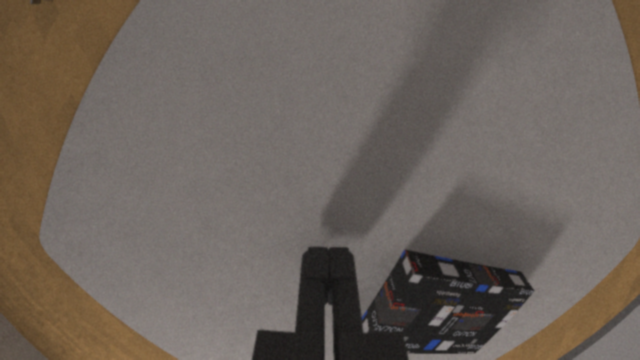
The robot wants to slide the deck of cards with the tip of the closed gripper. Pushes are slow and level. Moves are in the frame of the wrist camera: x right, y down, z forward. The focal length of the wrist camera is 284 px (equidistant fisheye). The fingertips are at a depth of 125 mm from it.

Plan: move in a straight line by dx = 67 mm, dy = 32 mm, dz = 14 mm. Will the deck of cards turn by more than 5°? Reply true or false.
true

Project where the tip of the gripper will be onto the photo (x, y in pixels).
(445, 302)
